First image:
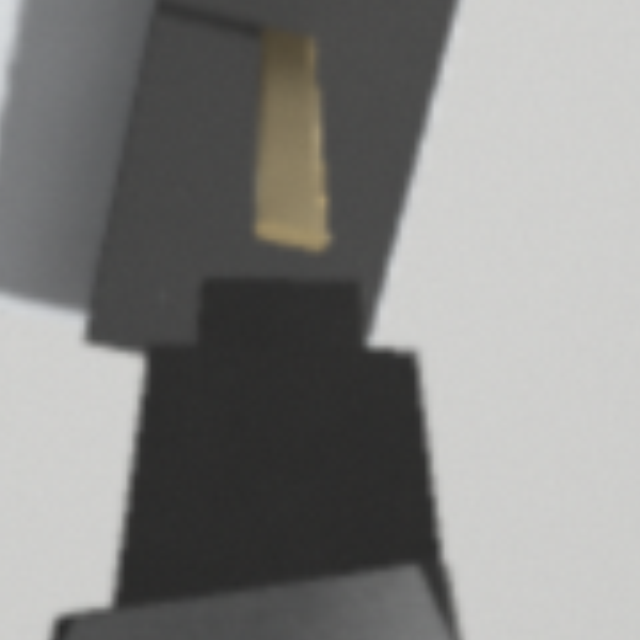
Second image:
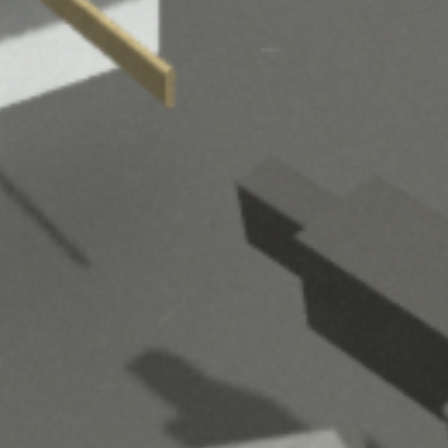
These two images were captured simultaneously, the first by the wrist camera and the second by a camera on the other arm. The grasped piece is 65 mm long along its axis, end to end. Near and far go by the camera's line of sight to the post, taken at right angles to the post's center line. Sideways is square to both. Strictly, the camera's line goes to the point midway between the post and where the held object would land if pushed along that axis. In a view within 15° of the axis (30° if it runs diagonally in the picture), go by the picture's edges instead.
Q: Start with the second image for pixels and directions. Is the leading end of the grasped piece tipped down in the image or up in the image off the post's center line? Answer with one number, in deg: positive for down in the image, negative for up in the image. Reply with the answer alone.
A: +6
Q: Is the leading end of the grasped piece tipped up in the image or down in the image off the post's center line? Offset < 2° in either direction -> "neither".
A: down
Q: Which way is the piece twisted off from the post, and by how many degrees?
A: Counterclockwise, 12°
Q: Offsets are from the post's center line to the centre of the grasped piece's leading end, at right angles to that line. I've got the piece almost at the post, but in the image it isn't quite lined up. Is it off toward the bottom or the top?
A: bottom
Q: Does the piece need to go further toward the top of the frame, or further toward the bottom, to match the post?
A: Further toward the top
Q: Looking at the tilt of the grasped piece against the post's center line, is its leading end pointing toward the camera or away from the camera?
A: toward
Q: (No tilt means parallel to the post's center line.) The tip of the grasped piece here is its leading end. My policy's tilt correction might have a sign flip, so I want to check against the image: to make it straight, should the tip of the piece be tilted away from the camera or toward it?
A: The tip should be tilted away from the camera.
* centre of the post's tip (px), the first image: (290, 235)
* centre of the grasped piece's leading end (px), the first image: (282, 317)
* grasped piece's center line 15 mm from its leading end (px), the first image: (281, 437)
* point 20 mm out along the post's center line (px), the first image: (292, 331)
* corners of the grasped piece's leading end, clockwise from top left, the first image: (201, 275), (363, 277), (361, 359), (202, 356)
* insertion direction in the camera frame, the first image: [0.03, -0.27, 0.96]
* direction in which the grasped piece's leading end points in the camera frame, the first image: [0.04, -0.39, 0.92]
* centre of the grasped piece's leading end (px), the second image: (258, 198)
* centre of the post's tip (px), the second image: (170, 88)
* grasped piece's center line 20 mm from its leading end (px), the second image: (367, 269)
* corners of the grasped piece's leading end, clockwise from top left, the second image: (233, 181), (271, 153), (281, 215), (245, 243)
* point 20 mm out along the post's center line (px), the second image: (251, 154)
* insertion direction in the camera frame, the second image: [-0.58, -0.52, 0.63]
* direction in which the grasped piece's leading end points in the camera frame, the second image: [-0.67, -0.46, 0.58]
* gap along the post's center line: 0.027 m
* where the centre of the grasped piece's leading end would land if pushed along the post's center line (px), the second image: (148, 106)
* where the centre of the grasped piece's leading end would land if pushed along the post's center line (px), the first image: (281, 190)
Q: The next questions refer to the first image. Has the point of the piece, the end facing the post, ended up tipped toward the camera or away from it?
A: Toward the camera
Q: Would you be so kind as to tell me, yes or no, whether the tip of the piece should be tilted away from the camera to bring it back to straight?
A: Yes
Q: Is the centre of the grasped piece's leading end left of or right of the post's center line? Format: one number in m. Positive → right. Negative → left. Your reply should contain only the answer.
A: -0.001
